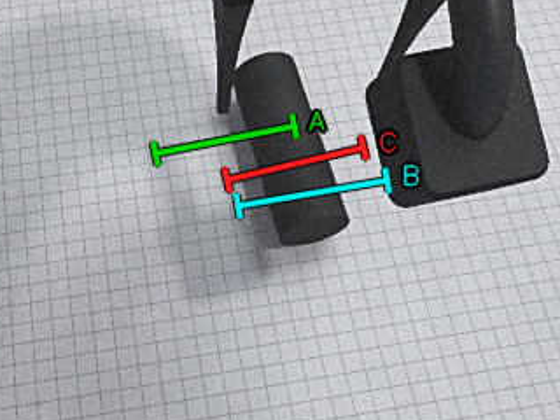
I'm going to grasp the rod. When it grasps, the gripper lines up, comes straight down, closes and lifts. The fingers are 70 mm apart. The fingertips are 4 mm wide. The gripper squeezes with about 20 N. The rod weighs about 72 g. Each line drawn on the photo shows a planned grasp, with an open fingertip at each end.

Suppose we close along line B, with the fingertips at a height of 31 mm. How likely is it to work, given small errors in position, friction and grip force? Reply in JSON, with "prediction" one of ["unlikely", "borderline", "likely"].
{"prediction": "unlikely"}
